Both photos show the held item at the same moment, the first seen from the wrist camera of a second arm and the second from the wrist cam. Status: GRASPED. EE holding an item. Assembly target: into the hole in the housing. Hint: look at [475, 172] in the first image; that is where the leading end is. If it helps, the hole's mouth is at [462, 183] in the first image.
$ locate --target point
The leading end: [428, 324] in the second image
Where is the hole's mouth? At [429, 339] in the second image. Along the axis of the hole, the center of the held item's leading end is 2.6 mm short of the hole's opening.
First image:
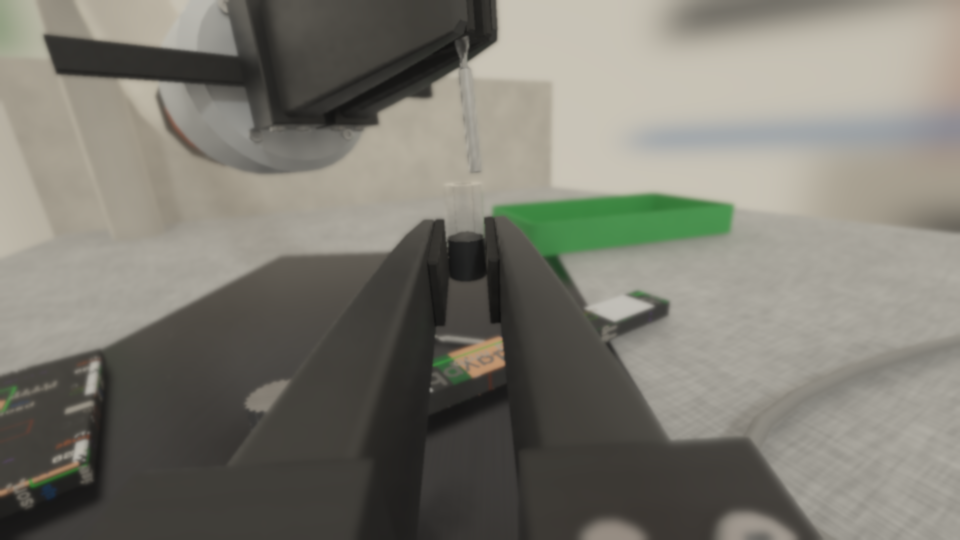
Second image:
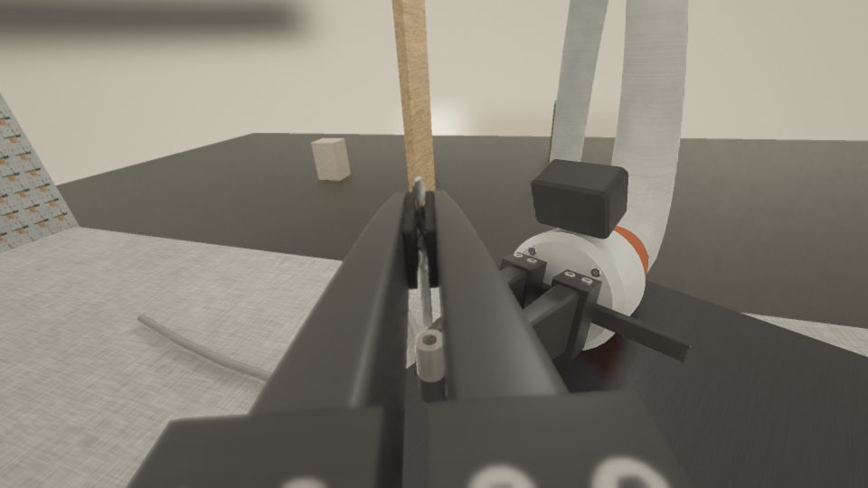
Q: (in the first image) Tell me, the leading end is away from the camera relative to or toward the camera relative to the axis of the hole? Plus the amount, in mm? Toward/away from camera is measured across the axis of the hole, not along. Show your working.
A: The first image: leading end at [475, 172], hole at [462, 183]
The second image: leading end at [428, 324], hole at [429, 339]
Let g be the gap along the axis, d the offset away from the first image's camera, and s the offset to the right in the first image
s ≈ 3.3 mm
In the first image it looks 2.3 mm out along the axis: 1.0 g + 0.09 d = 2.3
In the second image it looks -0.1 mm across the axis (right is positive): -0.73 d - 0.69 s = -0.1
Solving: g = 2.6 mm, d = -3.0 mm
Answer: toward, 3.0 mm
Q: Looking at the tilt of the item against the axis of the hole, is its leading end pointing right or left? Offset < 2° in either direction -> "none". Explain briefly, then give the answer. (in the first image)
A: Leading end at [475, 172]
20 mm back along its center line: [466, 80]
If it were straight, that would be at [471, 79]
The difference has a component of 5.4 px left
At about 4.52 px/mm, that's 5.4 / 4.52 = 1.2 mm
Its back end leans asin(1.2 / 20) = 3° that way, so its leading end points right
Answer: right
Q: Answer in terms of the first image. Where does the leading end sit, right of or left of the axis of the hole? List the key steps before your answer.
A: Leading end at [475, 172], hole at [462, 183]
Gap along the axis ≈ 2.6 mm
Pushed straight in, it lands at [476, 184]
Its miss has a component of 13.5 px right
Scale that way ≈ 4.13 px/mm
Offset = 13.5 / 4.13 = 3.3 mm
Answer: right
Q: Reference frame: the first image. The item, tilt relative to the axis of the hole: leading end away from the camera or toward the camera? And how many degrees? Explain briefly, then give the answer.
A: Leading end at [475, 172]
20 mm back along its center line: [466, 80]
If it were straight, that would be at [471, 79]
The difference has a component of 0.7 px away from the camera
At about 0.71 px/mm, that's 0.7 / 0.71 = 1.0 mm
Its back end leans asin(1.0 / 20) = 3° that way, so its leading end points toward the camera
Answer: toward, 3°
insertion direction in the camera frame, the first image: [0.04, 0.95, 0.31]
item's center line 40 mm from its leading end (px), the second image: [420, 213]
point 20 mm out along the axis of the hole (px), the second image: [425, 287]
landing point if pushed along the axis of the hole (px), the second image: [428, 330]
